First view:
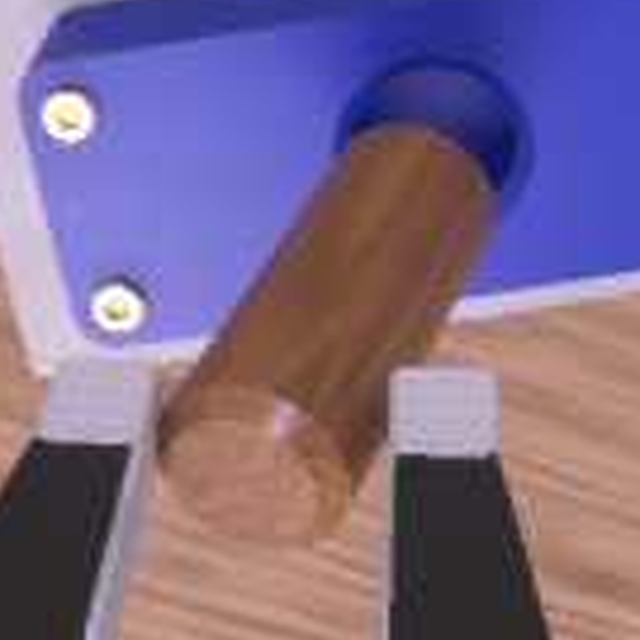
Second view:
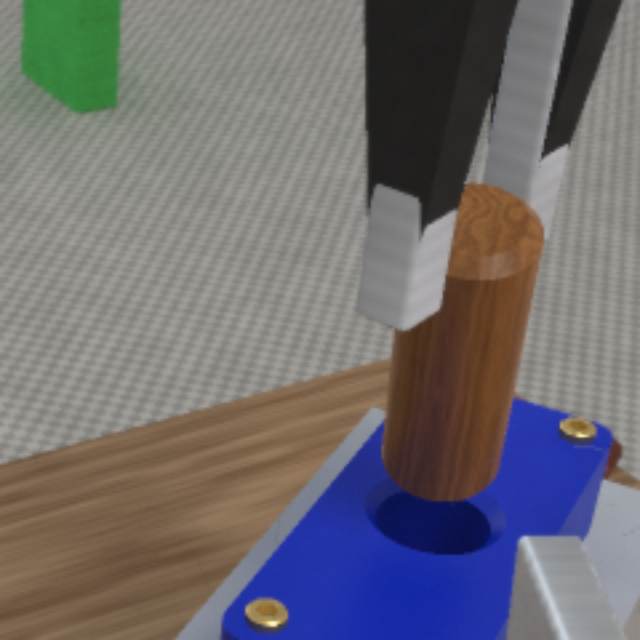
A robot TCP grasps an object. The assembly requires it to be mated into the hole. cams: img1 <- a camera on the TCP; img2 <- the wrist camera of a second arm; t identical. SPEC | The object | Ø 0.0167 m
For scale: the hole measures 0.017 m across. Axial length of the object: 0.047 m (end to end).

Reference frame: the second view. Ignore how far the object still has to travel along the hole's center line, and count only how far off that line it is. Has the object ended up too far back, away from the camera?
No

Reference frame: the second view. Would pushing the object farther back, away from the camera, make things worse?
No

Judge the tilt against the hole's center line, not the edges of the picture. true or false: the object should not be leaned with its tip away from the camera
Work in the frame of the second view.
true

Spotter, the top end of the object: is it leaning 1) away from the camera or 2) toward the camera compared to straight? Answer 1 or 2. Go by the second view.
2

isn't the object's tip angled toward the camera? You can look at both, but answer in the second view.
no

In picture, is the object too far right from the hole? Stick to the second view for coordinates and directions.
No

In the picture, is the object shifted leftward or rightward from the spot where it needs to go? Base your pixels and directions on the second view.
It's shifted leftward.
